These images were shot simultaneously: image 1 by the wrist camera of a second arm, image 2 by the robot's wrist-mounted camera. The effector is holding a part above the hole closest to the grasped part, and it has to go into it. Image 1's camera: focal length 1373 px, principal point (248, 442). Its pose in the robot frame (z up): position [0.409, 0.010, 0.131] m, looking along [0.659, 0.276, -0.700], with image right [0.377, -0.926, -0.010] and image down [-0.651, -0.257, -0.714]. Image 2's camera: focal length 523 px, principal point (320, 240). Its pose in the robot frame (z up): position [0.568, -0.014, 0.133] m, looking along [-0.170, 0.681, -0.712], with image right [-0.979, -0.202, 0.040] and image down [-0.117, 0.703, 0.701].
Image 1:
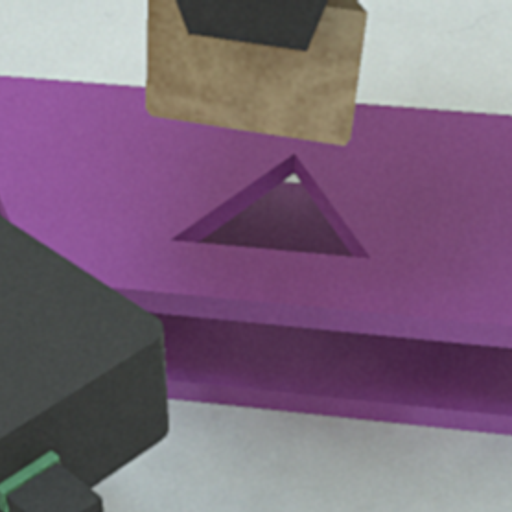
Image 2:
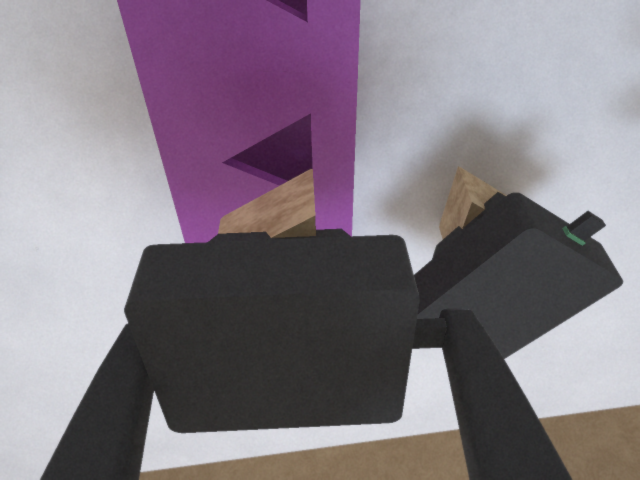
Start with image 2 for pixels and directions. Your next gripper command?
Tilt the part's back end 4.5° away from the camera, pivoting on its tip. Shift the part 2.9 mm towards the camera. Then slide it straight in.
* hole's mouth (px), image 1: (278, 215)
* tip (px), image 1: (256, 101)
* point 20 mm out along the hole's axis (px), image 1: (279, 87)
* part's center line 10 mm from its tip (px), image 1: (262, 31)
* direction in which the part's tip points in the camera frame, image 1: [-0.07, 0.70, 0.71]
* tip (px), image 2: (283, 213)
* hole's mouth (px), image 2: (282, 160)
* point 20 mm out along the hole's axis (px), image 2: (281, 210)
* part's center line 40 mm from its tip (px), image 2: (280, 342)
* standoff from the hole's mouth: 17.8 mm
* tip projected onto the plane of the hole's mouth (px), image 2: (283, 169)
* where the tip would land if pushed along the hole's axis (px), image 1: (257, 214)
